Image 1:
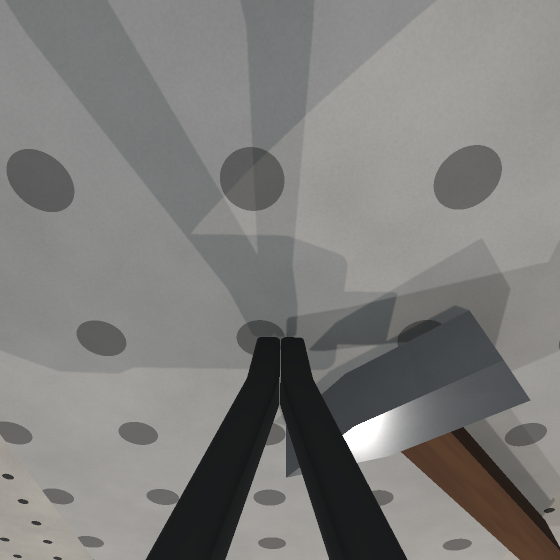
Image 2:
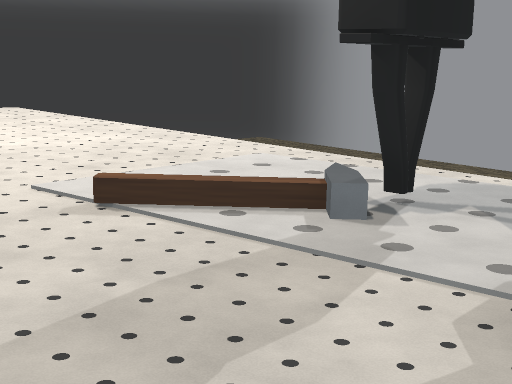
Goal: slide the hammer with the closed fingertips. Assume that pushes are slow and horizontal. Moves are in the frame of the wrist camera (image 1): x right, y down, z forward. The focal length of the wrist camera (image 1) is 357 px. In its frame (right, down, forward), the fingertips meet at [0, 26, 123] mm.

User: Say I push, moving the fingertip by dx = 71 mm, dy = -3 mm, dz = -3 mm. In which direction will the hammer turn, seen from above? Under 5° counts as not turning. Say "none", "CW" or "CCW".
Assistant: CW

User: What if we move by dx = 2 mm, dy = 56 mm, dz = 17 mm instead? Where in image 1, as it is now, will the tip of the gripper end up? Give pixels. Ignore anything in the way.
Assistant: [286, 487]

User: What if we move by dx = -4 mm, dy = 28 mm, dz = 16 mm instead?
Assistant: [270, 417]
